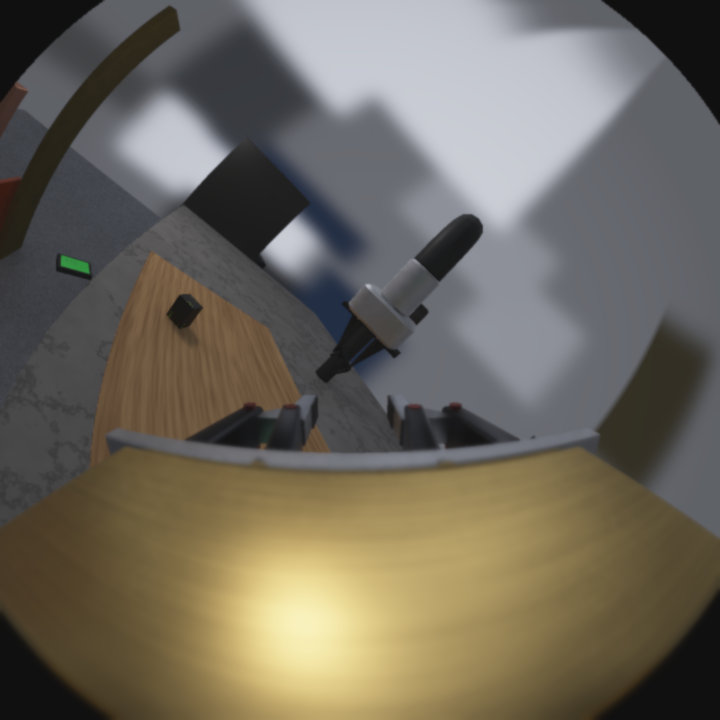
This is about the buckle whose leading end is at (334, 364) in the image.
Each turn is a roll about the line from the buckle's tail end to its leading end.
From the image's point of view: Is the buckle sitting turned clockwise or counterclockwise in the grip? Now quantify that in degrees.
31° clockwise

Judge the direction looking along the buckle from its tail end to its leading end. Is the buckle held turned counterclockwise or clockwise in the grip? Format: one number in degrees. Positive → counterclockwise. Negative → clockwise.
31

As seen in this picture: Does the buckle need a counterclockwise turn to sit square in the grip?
Yes
